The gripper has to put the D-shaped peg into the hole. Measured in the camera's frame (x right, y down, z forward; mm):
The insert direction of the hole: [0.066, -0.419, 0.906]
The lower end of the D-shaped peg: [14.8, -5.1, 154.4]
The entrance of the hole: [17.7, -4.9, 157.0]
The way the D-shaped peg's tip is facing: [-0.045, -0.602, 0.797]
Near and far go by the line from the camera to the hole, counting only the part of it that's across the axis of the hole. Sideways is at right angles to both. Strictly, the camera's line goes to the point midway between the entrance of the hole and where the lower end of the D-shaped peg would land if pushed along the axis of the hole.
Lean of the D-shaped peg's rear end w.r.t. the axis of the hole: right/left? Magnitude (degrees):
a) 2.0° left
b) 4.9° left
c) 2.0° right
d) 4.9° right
d
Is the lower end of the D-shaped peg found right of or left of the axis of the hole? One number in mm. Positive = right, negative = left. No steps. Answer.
-2.6
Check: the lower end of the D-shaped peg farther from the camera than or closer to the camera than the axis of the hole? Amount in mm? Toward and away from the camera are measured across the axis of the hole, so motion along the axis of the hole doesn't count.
closer, 1.6 mm
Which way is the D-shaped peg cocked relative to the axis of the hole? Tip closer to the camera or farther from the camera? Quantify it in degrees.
closer, 12.9°
